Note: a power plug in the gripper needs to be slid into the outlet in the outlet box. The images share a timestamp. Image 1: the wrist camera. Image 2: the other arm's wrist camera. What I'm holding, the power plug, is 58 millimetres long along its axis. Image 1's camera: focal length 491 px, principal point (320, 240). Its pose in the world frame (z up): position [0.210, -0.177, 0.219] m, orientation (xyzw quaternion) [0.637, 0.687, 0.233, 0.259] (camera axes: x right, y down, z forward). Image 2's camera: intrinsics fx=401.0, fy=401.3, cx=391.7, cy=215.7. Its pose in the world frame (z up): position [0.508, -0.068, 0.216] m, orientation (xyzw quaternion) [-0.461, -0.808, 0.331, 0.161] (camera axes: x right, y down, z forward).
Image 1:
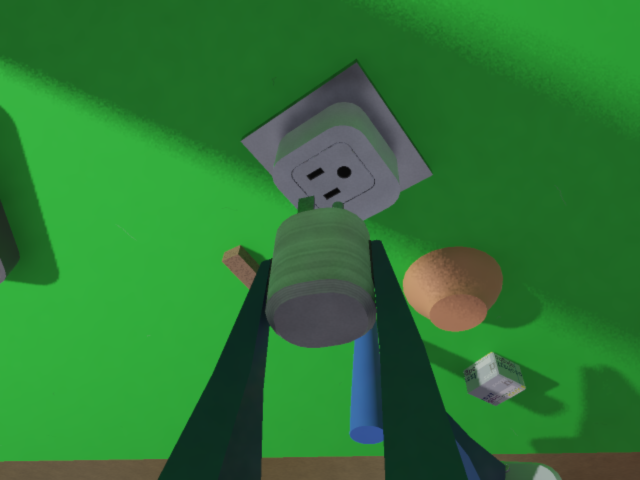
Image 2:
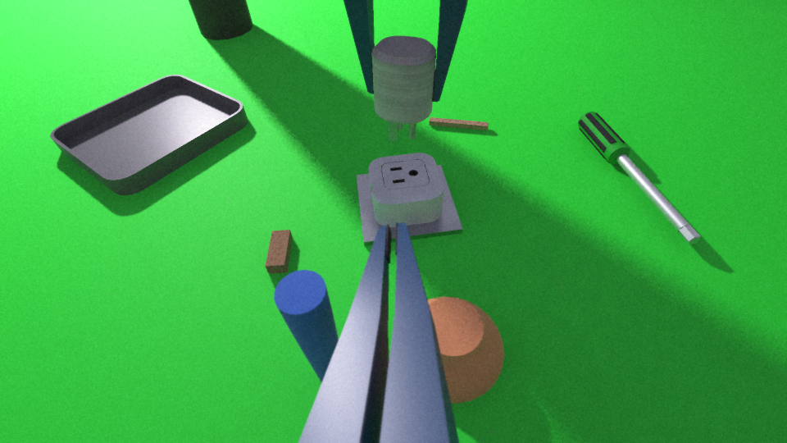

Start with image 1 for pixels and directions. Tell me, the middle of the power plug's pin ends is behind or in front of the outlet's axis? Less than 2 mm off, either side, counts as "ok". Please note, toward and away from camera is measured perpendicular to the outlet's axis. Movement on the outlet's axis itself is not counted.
in front
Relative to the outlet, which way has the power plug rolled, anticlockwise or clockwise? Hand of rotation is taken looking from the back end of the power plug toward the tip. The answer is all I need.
clockwise
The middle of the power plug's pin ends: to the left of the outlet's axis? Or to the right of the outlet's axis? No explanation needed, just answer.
left
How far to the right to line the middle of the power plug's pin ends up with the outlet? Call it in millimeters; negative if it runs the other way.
+3
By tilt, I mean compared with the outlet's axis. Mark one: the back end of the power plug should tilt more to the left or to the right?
left
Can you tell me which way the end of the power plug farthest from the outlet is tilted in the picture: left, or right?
Right
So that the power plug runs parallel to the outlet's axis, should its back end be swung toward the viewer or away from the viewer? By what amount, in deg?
0°
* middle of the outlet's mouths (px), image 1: (333, 178)
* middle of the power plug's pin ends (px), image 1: (323, 208)
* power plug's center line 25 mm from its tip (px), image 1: (322, 250)
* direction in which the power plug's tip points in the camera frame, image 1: [0.02, -0.65, 0.76]
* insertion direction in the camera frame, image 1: [0.06, -0.65, 0.76]
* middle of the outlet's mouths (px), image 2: (404, 174)
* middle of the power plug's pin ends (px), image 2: (403, 136)
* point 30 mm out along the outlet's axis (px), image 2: (403, 137)
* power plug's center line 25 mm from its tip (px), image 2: (403, 101)
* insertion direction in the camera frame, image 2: [0.04, 0.68, 0.73]
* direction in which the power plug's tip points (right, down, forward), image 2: [0.01, 0.67, 0.74]
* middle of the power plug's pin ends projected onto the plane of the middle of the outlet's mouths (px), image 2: (404, 169)
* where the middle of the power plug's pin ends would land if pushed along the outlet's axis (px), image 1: (326, 170)
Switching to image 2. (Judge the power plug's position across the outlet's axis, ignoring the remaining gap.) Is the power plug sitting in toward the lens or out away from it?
out
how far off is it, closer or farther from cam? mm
farther, 5 mm
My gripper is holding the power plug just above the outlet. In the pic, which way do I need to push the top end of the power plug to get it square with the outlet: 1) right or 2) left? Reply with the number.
2
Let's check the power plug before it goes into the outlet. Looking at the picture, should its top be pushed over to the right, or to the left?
Left
